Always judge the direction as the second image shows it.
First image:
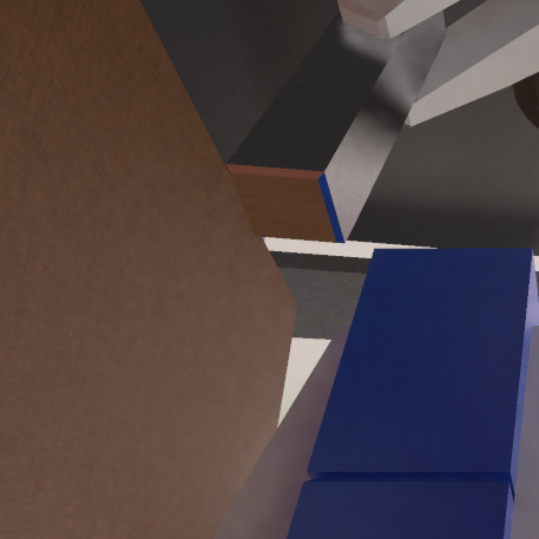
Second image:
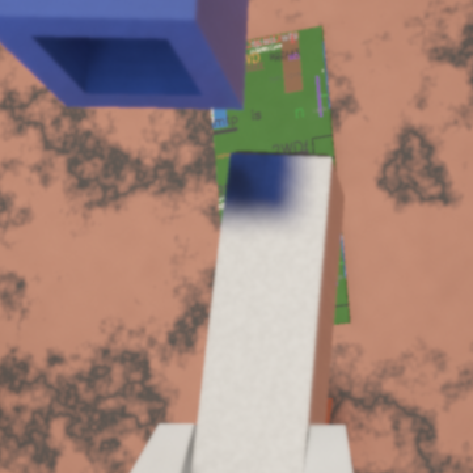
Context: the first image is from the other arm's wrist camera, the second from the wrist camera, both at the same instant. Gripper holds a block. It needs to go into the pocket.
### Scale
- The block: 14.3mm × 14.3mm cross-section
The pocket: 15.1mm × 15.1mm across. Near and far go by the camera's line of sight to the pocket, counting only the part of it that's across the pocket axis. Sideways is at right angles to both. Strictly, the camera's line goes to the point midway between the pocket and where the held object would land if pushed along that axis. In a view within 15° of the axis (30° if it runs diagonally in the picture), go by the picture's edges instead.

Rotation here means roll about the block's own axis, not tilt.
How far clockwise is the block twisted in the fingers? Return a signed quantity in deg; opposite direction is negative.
-2
